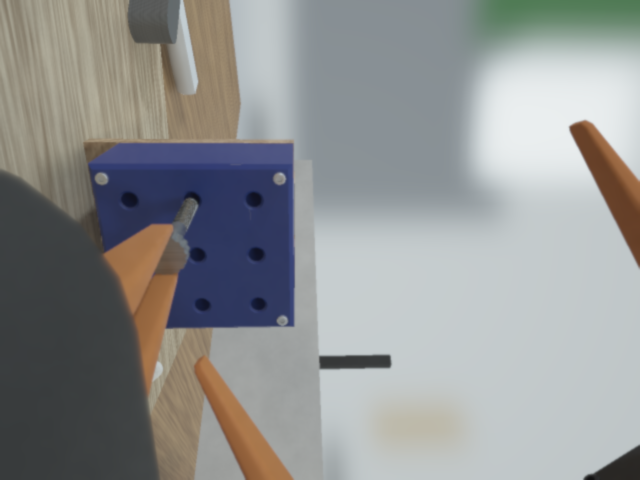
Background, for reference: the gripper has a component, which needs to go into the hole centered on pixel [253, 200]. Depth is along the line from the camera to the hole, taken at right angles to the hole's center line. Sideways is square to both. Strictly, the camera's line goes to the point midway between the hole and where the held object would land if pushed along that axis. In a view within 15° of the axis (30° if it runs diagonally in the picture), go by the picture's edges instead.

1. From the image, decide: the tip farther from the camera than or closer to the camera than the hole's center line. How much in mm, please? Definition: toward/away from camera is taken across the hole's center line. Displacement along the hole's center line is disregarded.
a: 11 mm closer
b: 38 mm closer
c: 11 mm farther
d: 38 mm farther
c
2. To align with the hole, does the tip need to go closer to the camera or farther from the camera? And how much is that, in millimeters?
11 mm closer
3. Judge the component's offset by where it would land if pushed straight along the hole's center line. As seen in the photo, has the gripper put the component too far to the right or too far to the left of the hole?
It has put it too far to the left.
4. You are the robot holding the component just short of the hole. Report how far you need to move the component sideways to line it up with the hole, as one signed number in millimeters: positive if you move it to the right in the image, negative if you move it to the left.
+23 mm
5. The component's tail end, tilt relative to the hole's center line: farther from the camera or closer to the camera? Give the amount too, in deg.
2° farther
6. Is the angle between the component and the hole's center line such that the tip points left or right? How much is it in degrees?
1° left
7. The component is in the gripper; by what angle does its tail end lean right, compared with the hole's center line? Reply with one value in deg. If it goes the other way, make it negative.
1
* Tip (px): (190, 205)
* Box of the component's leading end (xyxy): [183, 198, 197, 211]
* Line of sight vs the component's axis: 25°
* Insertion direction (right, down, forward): [-0.05, -0.40, 0.92]
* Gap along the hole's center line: 3 mm
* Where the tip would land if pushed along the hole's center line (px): (192, 202)
